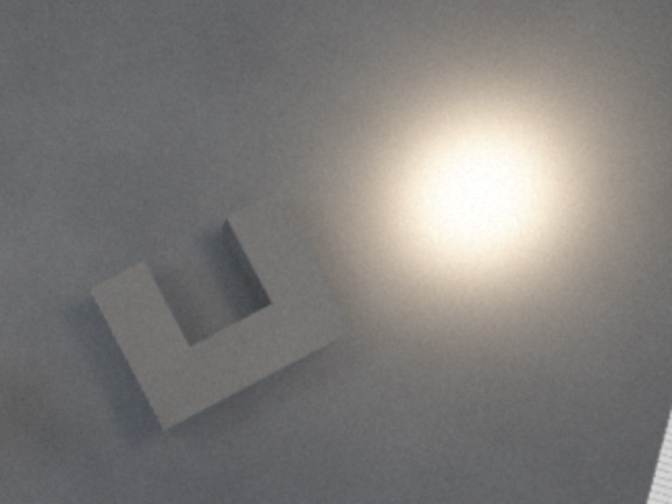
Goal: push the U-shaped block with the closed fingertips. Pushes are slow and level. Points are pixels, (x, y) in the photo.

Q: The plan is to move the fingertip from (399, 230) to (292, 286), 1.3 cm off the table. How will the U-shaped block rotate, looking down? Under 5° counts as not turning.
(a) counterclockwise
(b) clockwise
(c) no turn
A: c
